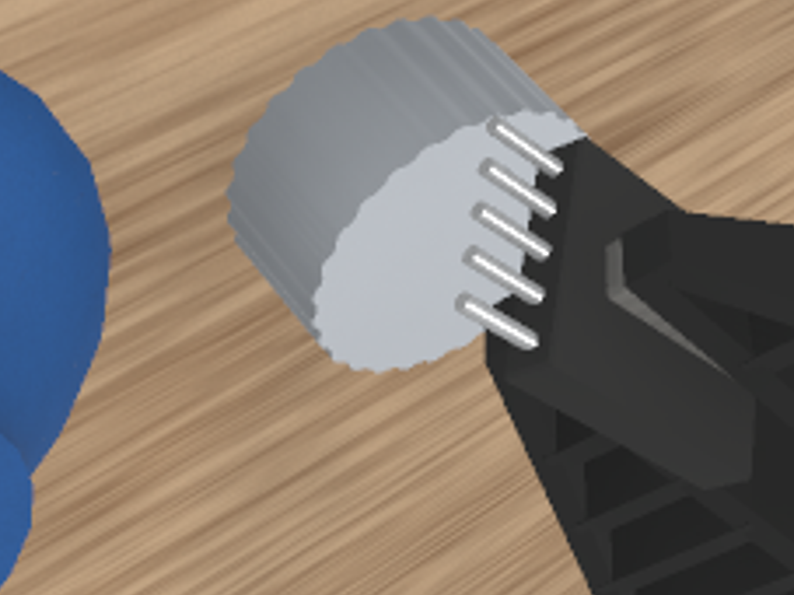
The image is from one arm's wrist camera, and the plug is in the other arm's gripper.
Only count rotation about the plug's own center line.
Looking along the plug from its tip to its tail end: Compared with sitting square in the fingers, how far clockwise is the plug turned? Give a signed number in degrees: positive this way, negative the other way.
+11
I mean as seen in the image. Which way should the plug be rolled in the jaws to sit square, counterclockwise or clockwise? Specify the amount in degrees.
11° counterclockwise
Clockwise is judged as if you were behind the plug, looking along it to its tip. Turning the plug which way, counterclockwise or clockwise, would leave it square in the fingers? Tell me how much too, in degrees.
11° clockwise
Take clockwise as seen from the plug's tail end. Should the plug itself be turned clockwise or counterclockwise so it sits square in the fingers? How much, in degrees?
11° clockwise
